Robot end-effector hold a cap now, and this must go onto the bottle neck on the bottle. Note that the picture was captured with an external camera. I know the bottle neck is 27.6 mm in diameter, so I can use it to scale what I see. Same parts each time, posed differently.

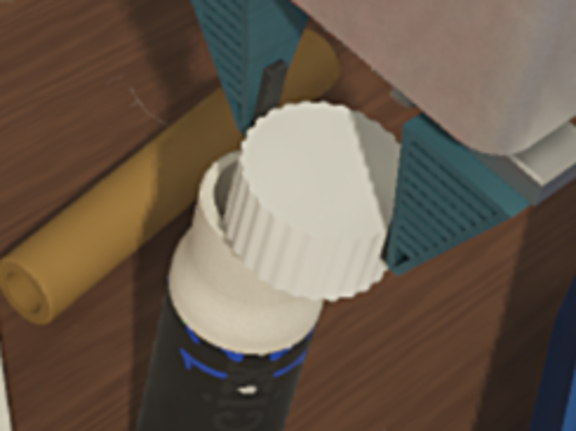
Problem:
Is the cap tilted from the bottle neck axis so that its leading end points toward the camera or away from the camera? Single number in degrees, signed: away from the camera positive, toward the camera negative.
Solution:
-1

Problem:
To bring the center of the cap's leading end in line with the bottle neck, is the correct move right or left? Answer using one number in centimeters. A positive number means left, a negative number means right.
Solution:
+0.91

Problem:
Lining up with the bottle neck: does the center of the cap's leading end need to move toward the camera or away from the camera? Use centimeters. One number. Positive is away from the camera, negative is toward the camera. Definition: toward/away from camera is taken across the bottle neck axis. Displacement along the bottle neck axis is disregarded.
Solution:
+1.30
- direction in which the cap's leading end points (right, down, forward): [-0.14, 0.74, 0.66]

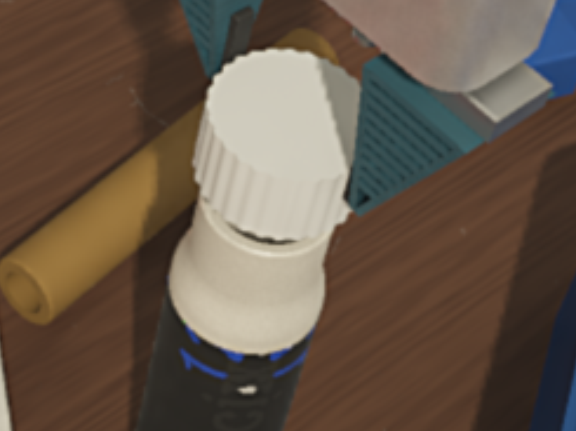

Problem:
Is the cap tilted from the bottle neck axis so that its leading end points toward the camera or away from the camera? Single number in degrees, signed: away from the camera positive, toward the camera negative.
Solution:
+1

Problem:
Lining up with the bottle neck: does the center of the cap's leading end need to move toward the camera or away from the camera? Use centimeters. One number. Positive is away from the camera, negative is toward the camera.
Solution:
+0.22
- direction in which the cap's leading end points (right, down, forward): [-0.12, 0.72, 0.68]

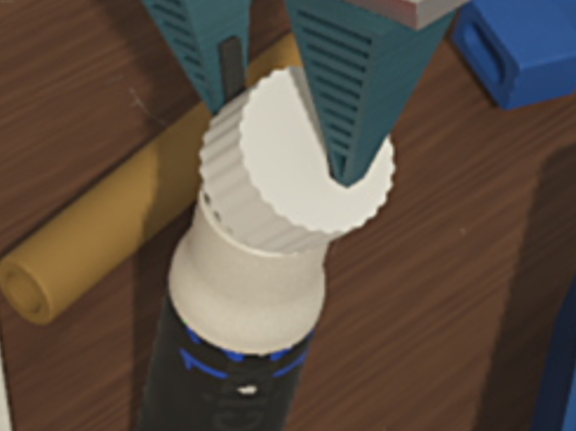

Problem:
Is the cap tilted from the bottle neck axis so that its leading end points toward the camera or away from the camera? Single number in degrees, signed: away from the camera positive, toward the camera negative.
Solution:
+17

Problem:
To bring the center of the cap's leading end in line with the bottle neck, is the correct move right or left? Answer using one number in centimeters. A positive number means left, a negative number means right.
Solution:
0.00

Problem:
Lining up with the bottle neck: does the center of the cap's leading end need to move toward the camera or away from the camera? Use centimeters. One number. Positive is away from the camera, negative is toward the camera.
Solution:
0.00
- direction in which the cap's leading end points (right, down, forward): [-0.39, 0.39, 0.84]

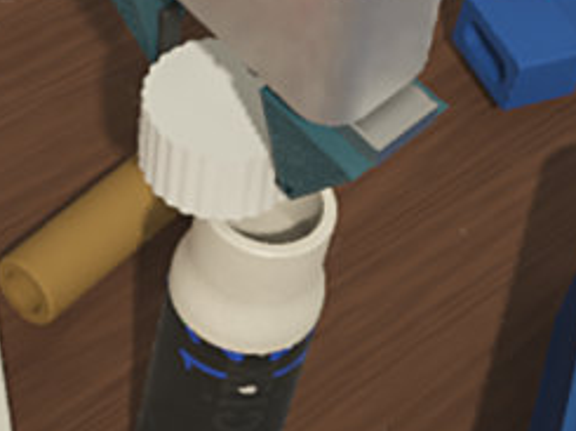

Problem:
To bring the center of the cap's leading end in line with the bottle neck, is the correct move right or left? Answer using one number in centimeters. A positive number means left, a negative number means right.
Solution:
-1.16

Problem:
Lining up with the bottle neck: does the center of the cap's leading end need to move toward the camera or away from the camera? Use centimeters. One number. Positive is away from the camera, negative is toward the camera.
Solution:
-0.55
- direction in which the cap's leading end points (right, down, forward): [-0.05, 0.75, 0.66]

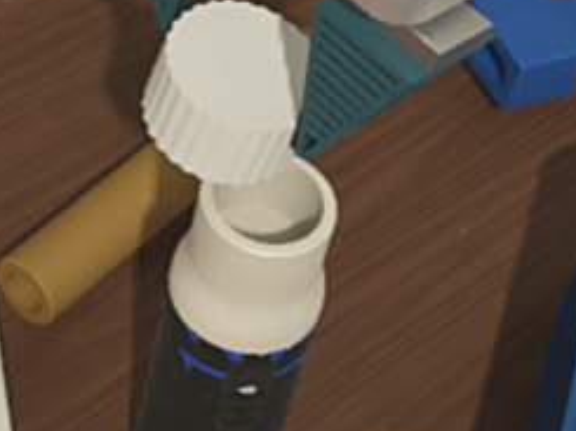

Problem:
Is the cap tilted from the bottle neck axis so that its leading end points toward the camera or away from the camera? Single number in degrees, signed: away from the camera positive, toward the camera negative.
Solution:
+2

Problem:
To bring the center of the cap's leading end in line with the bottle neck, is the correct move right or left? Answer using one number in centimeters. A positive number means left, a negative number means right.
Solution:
-1.32

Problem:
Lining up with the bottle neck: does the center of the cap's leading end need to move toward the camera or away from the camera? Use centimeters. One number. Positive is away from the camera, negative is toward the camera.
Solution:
-1.17
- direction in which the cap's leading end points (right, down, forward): [-0.25, 0.67, 0.70]

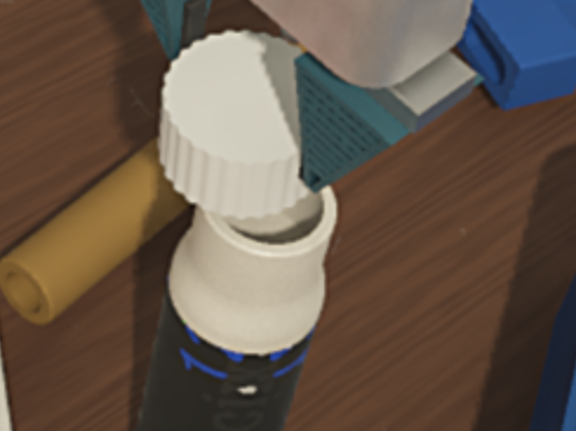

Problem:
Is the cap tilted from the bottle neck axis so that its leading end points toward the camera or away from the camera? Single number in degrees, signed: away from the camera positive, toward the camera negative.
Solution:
+5

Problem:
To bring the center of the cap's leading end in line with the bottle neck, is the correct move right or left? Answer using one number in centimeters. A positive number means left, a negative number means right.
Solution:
-0.78

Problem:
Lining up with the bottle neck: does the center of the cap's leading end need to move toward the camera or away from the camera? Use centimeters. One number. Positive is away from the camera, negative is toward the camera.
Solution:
-0.55
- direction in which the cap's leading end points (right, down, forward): [-0.04, 0.69, 0.72]

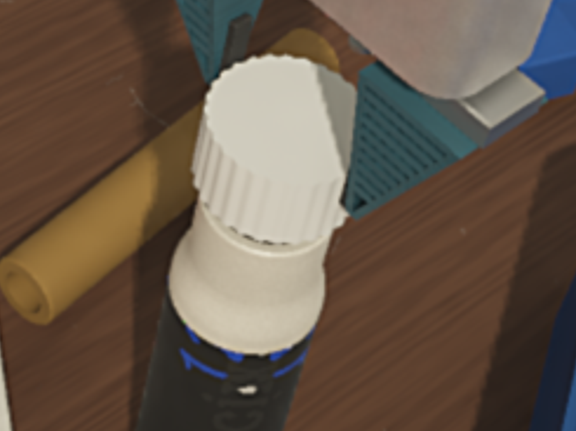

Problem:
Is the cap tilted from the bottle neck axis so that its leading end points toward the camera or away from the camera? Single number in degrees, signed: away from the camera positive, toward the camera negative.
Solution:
0

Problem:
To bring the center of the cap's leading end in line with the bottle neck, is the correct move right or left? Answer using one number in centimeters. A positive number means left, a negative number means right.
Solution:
0.00

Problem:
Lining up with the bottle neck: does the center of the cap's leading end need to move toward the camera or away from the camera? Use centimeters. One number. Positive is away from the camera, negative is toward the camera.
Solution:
0.00
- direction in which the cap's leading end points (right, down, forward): [-0.12, 0.73, 0.67]
